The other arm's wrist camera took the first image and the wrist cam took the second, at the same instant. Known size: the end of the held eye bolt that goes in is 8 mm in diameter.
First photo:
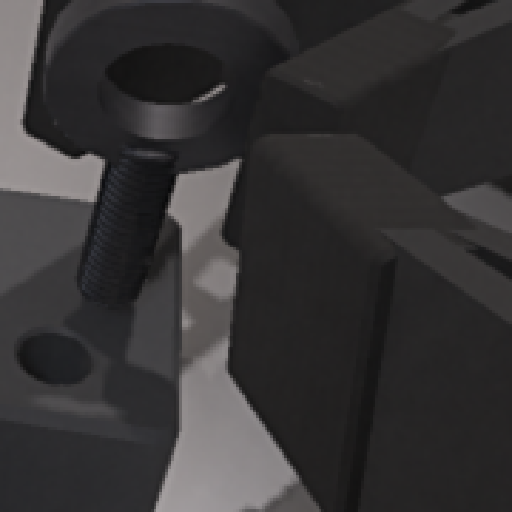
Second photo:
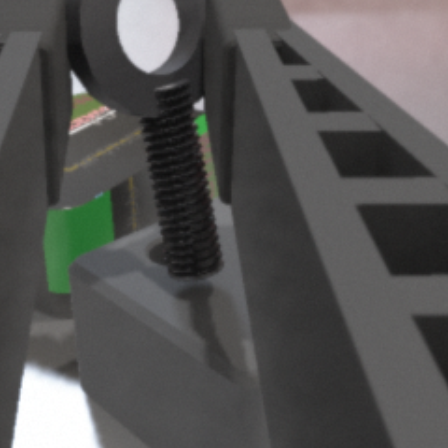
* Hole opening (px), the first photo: [56, 355]
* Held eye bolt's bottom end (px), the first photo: [108, 283]
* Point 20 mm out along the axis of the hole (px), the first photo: [86, 221]
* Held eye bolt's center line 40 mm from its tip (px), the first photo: [179, 35]
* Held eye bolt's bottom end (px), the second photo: [196, 270]
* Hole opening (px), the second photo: [176, 249]
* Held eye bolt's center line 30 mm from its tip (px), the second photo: [155, 56]
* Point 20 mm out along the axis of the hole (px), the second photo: [168, 125]
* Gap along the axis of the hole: 2.9 mm
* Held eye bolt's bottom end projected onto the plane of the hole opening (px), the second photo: [197, 289]
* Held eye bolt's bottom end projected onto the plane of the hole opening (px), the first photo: [104, 301]
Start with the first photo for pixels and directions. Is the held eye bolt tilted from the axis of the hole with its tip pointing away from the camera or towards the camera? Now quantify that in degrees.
Away, 11 deg
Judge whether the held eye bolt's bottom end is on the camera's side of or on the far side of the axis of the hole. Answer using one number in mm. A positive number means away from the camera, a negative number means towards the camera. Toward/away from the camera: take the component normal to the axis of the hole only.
10.9
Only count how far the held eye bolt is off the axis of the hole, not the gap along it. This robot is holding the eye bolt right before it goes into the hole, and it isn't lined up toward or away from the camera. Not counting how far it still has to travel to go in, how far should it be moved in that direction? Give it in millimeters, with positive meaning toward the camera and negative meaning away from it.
+10.9 mm
